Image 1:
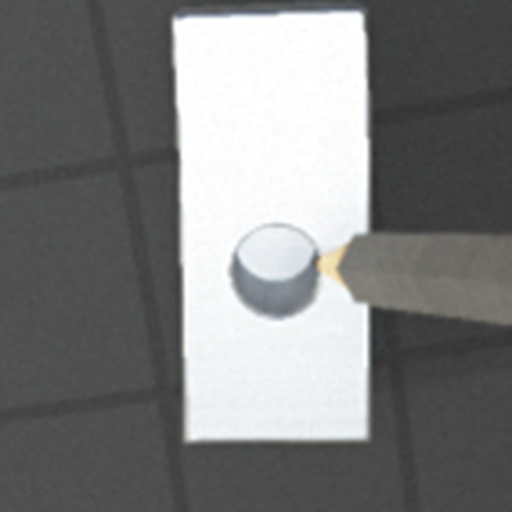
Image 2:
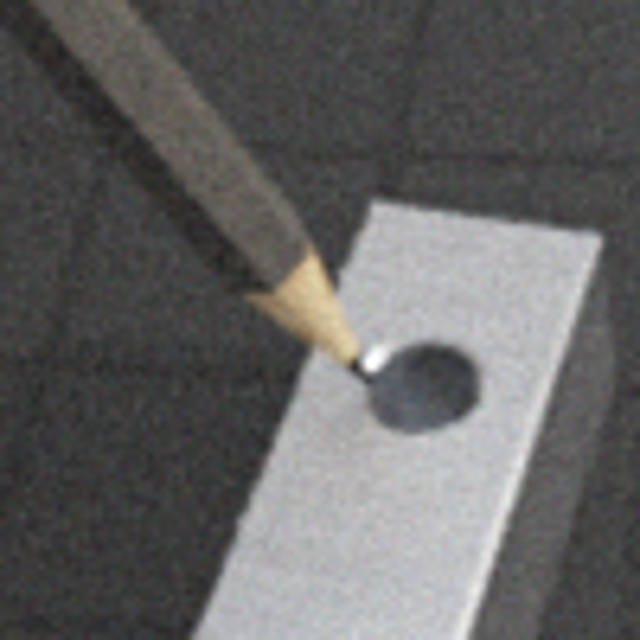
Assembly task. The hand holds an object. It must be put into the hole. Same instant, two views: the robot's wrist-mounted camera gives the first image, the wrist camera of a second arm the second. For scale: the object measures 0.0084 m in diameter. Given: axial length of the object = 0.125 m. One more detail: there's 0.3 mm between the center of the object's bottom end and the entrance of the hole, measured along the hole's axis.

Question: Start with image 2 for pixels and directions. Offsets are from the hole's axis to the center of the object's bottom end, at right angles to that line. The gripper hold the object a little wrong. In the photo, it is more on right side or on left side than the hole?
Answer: Left side
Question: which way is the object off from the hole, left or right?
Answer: left
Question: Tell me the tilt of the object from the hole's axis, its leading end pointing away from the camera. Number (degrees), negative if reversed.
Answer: 0.9
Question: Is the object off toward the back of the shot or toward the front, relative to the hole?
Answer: Toward the back
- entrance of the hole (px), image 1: x=276, y=271
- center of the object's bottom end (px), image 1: x=315, y=263
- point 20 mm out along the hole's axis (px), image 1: x=278, y=308
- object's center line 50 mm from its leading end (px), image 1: x=485, y=275
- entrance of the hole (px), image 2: x=422, y=383
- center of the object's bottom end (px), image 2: x=369, y=381
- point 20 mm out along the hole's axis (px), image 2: x=394, y=231
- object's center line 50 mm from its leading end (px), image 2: x=78, y=29
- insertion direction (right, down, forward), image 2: [0.07, 0.63, 0.77]
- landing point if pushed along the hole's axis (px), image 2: x=369, y=383
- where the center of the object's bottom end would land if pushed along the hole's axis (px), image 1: x=315, y=263
